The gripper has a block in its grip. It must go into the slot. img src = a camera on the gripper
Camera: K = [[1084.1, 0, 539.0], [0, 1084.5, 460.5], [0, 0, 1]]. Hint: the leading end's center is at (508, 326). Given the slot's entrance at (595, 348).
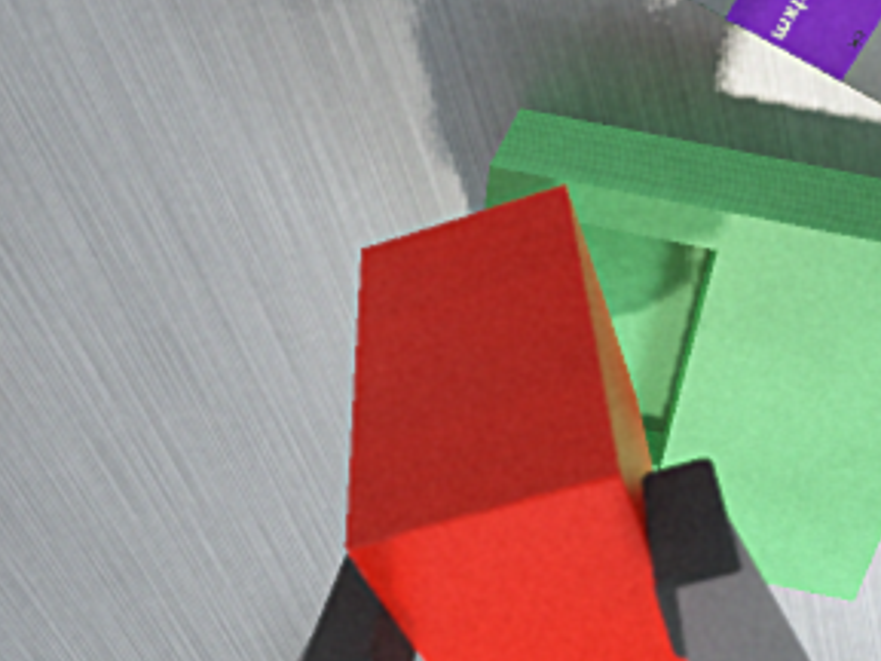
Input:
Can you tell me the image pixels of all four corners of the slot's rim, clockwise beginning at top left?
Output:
(522, 211), (717, 250), (660, 468), (490, 432)
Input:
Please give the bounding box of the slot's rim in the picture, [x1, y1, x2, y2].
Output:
[490, 211, 717, 468]
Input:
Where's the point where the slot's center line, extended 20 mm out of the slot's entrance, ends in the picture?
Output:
(581, 415)
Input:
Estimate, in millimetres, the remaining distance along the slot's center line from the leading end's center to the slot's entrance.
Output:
13.1 mm
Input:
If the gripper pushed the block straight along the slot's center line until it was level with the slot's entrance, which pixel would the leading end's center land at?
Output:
(523, 286)
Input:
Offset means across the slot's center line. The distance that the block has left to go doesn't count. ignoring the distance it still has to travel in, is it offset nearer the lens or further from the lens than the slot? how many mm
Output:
nearer the lens, 6.8 mm
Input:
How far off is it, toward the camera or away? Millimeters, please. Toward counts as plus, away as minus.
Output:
+6.8 mm
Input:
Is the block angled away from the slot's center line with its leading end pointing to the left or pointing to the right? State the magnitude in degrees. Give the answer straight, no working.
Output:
left, 15°
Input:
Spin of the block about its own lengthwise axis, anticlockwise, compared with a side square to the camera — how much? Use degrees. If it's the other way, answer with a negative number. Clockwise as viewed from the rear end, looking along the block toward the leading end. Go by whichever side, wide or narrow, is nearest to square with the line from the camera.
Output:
14
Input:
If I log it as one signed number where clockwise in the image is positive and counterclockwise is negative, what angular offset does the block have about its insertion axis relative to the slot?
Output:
-25°
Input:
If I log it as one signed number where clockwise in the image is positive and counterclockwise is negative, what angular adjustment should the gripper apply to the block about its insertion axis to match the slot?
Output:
25°
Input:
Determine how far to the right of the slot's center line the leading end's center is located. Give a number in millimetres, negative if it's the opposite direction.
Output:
-13.5
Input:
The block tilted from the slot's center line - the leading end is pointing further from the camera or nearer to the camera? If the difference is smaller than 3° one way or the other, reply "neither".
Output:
nearer
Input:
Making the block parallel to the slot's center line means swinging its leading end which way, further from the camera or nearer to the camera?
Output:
further
